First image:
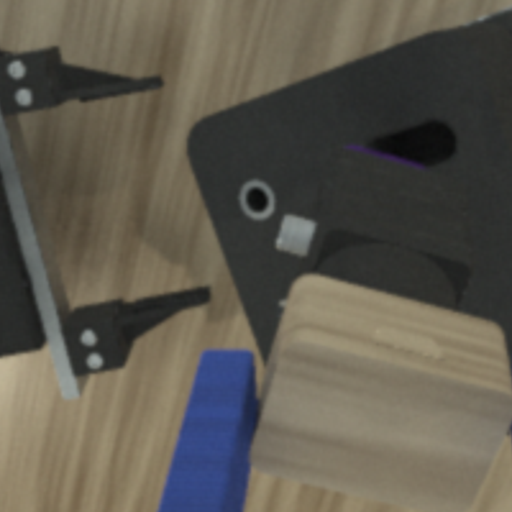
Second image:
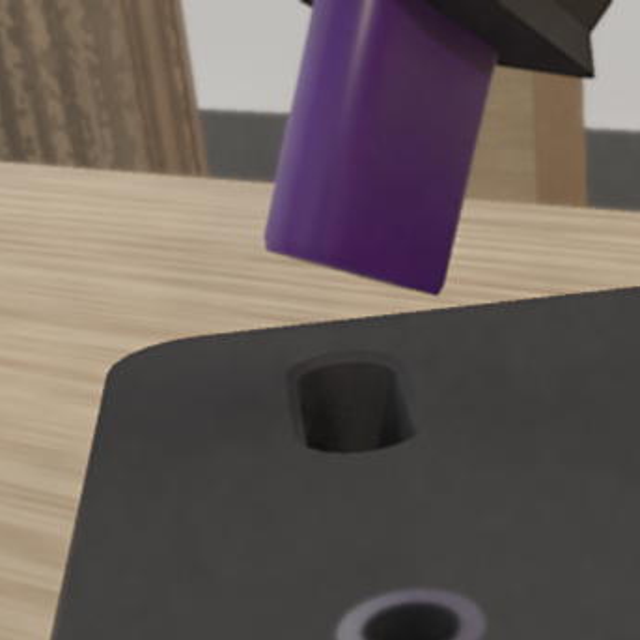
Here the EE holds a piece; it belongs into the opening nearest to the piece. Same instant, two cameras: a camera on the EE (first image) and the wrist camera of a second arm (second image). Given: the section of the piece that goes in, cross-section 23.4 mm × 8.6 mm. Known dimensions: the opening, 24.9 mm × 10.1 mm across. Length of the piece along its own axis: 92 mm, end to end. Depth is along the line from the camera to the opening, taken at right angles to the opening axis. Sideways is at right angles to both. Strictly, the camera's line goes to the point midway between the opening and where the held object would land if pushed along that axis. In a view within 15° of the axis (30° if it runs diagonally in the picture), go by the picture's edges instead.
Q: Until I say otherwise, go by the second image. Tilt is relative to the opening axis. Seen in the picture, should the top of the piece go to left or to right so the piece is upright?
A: left
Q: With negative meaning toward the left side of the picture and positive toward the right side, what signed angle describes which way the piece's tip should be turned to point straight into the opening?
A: +19°
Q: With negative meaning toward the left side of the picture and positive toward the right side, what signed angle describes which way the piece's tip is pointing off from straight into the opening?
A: -19°
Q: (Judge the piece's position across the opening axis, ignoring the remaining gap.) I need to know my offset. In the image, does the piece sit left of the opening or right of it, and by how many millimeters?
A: Right of it, 1.8 mm
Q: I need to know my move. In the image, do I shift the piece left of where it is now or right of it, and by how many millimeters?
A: Left of it, 1.8 mm
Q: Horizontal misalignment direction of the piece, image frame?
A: right
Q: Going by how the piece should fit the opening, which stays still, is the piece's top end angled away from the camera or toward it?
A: The top end is angled 17 degrees away from the camera.
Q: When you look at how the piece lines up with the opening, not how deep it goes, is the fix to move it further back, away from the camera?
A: Yes
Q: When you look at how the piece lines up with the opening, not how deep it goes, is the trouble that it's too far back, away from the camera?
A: No
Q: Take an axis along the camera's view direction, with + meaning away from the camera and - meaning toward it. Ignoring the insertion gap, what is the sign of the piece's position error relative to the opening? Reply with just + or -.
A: -
